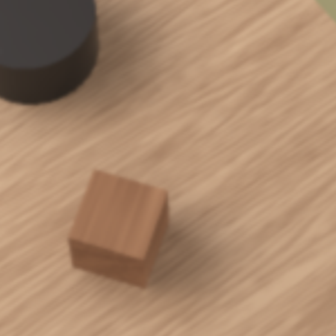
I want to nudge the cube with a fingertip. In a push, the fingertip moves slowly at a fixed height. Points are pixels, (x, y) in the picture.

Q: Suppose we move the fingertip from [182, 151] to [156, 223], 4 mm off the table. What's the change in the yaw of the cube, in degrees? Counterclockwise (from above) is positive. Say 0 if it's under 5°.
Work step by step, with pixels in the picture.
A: In the picture, it goes mostly down.
The center of mass is at [119, 229]. Projected to the push's height, it's at [120, 240].
The push's line passes right of the center of mass.
Pushing down, right of the center of mass, turns it clockwise.
Answer: -24
